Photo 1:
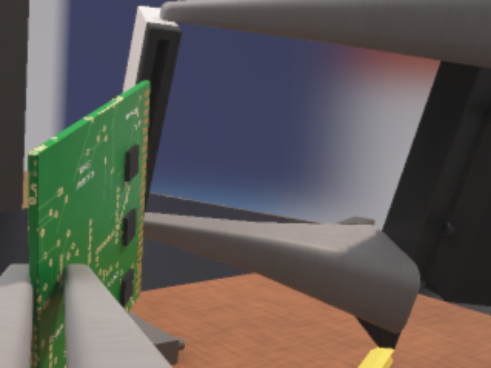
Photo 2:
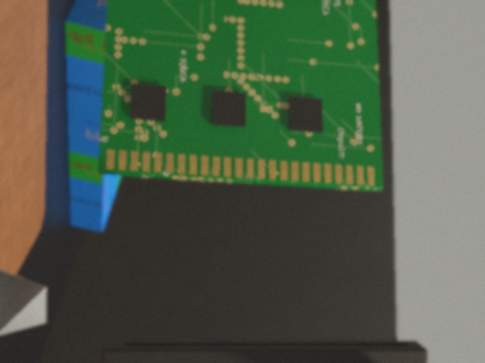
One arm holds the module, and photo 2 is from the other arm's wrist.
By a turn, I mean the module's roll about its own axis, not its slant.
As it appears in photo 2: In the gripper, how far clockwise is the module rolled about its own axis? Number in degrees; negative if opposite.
0.4
